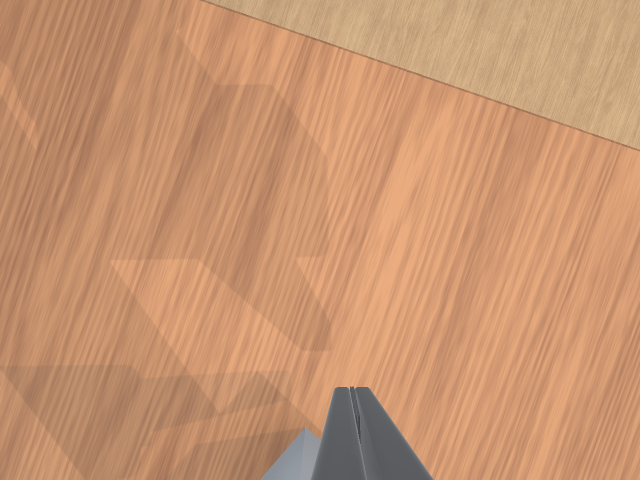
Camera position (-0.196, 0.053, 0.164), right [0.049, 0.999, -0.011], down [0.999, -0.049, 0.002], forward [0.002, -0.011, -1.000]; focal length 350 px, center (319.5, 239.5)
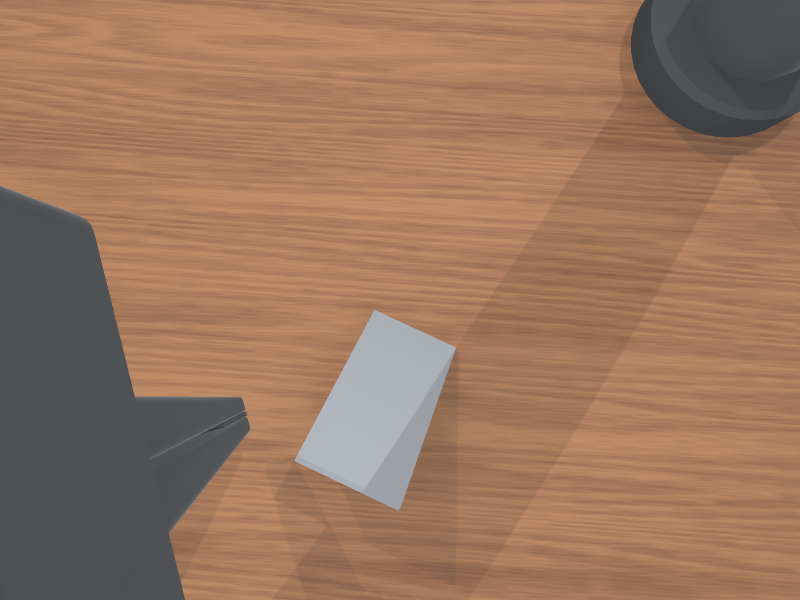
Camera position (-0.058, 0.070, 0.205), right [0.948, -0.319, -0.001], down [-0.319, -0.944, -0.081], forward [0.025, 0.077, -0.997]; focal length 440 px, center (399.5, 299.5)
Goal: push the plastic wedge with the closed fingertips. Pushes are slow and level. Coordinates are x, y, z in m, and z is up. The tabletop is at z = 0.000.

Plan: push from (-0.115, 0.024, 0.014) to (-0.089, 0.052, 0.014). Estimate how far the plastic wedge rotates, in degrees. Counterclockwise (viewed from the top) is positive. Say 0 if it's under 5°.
-42
